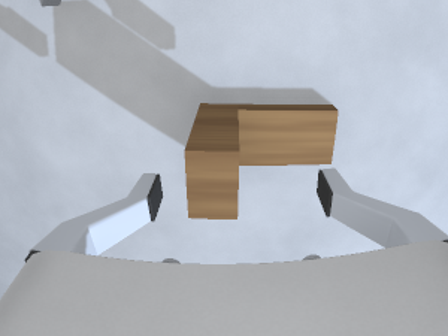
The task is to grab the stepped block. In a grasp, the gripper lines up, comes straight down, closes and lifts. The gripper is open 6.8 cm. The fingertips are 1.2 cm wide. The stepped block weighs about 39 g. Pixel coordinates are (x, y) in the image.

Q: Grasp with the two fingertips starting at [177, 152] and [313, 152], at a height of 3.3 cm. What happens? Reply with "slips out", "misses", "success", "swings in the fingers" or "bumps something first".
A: success
